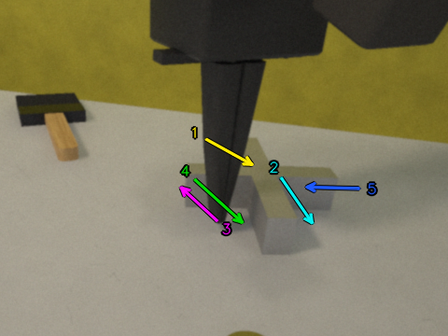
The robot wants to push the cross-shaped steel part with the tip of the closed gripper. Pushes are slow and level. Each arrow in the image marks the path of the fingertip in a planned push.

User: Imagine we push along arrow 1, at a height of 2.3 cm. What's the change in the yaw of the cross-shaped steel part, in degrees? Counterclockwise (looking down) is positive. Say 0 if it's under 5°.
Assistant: -9
